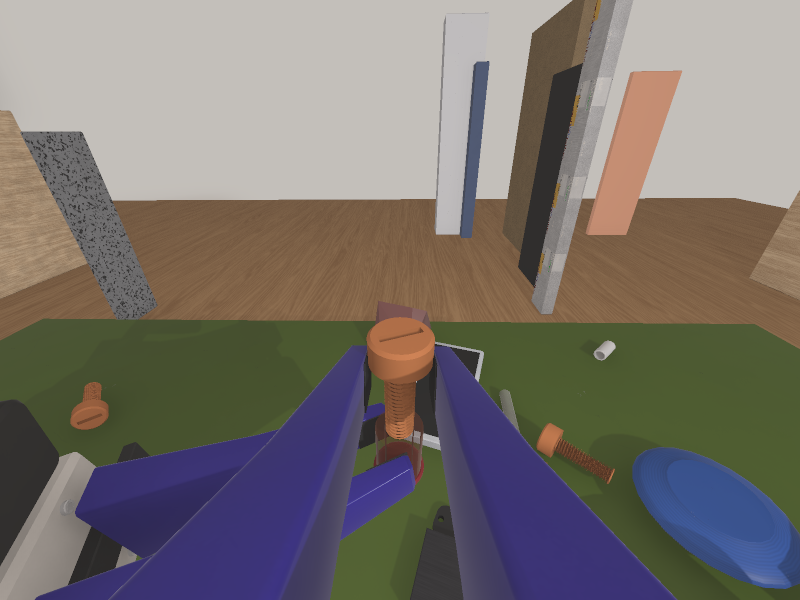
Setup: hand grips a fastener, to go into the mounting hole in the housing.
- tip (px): (399, 427)
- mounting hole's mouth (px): (399, 426)
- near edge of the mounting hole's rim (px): (399, 439)
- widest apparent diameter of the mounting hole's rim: 30 px
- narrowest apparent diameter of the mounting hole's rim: 26 px
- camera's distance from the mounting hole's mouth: 14.4 cm
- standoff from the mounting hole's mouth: 5.0 mm
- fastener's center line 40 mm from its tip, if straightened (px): (400, 352)
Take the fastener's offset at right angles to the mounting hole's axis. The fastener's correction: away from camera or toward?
Away from the camera.
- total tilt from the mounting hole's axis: 0.0°
